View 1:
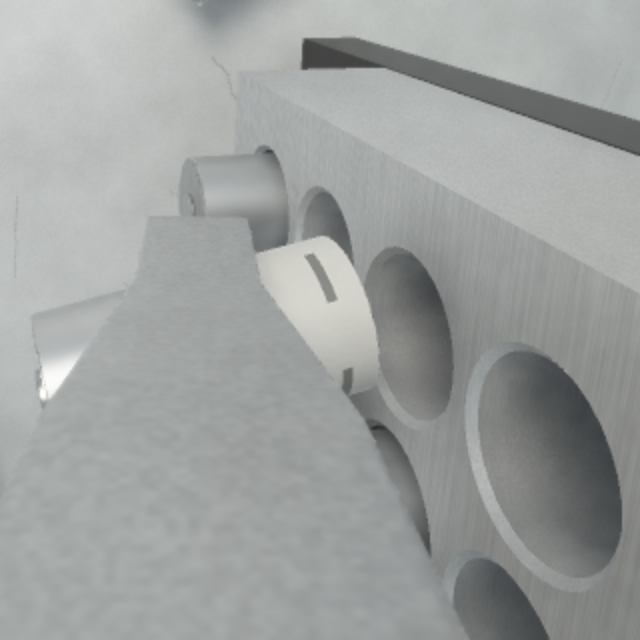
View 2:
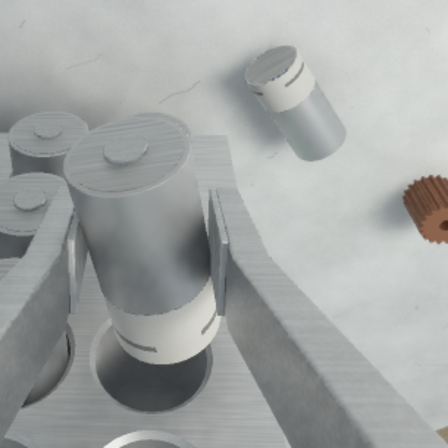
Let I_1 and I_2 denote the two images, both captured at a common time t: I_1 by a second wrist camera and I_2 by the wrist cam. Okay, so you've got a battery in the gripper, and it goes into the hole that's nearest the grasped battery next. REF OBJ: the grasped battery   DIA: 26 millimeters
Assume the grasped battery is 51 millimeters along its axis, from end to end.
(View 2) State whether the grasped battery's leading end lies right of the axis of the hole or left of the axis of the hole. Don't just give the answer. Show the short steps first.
Tip at (167, 316), hole at (151, 354)
Gap along the axis ≈ 9.1 mm
Pushed straight in, it lands at (166, 340)
Its miss has a component of 15.0 px right
Scale that way ≈ 4.06 px/mm
Offset = 15.0 / 4.06 = 3.7 mm
=> Right
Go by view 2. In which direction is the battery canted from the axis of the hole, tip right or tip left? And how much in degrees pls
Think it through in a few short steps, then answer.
Tip at (167, 316)
50 mm back along its center line: (126, 152)
If it were straight, that would be at (173, 148)
The difference has a component of 47.1 px left
At about 5.03 px/mm, that's 47.1 / 5.03 = 9.4 mm
Its rear end leans asin(9.4 / 50) = 11° that way, so its tip points right
=> Right, 11 degrees
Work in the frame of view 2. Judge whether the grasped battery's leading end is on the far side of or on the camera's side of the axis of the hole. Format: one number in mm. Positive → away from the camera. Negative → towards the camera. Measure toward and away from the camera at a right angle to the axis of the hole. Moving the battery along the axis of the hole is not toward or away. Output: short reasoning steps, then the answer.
View 2: tip at (167, 316), hole at (151, 354)
View 1: tip at (344, 310), hole at (402, 336)
Let g be the gap along the axis, d the offset away from view 2's camera, and s the offset to the right in view 2
s ≈ 3.7 mm
In view 2 it looks 8.4 mm out along the axis: 0.58 g + 0.81 d - 0.02 s = 8.4
In view 1 it looks 8.7 mm out along the axis: 0.89 g + 0.39 d - 0.25 s = 8.7
Solving: g = 9.1 mm, d = 4.0 mm
=> +4.0
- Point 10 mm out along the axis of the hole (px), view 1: (347, 343)
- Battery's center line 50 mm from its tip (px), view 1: (49, 396)
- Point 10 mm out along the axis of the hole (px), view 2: (151, 327)
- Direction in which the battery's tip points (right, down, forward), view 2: [0.19, 0.84, 0.51]
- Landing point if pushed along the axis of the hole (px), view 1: (393, 305)
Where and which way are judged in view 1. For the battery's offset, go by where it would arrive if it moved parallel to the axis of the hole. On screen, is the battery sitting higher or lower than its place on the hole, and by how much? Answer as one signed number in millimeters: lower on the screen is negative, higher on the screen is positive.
+5.2 mm
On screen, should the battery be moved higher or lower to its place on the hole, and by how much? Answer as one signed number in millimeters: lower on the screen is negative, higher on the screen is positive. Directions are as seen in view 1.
-5.2 mm
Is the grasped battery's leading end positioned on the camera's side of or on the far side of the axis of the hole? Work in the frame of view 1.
Far side
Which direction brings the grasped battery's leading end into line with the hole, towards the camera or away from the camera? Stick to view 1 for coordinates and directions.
Towards
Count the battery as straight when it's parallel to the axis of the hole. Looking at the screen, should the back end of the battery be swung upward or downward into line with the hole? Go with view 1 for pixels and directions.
upward
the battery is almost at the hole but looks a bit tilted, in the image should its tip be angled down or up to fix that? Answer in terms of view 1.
its tip should be angled down.
